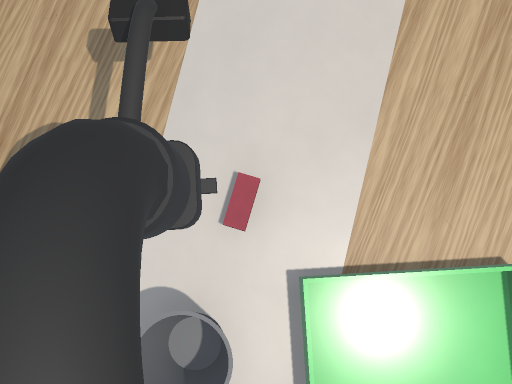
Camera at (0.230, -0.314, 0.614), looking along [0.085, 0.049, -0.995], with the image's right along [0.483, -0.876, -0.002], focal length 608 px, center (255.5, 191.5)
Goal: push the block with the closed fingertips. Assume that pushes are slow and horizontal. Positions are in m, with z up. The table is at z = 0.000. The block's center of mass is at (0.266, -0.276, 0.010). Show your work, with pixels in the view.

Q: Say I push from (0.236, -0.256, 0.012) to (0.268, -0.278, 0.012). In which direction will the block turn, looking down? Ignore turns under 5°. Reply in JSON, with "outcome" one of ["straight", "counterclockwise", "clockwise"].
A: Center of mass: (241, 202)
Path: (208, 218) to (243, 201)
Looking along the push, its line passes 0.001 m right of the center of mass.
The fingertip meets that side 43° from head-on, so it slides along it, and the force ends up right of the center of mass.
That turns it counterclockwise.
Answer: {"outcome": "counterclockwise"}
